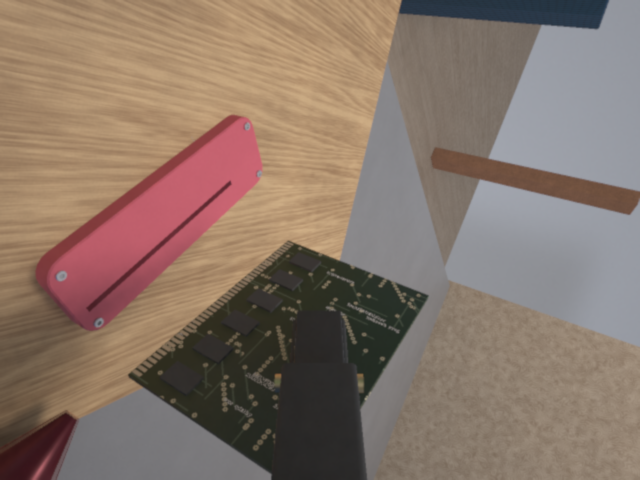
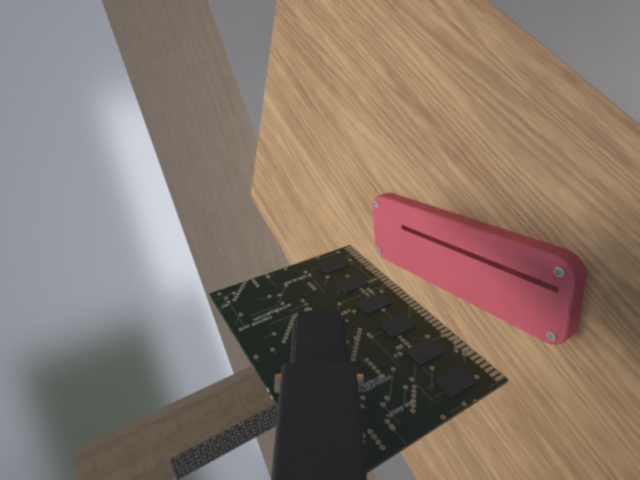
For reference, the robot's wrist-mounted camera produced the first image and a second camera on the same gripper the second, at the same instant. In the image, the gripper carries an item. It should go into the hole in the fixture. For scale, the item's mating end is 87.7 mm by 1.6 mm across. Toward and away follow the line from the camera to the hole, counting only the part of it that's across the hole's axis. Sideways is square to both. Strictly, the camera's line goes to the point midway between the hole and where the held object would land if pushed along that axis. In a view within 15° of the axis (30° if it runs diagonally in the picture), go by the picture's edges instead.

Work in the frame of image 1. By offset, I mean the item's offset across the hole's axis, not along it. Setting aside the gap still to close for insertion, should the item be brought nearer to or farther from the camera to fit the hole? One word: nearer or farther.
farther

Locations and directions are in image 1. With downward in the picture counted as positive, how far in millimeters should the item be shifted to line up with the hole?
-13 mm

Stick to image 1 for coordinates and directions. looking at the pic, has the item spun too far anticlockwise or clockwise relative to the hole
clockwise

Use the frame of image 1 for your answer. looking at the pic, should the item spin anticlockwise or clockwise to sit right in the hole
anticlockwise
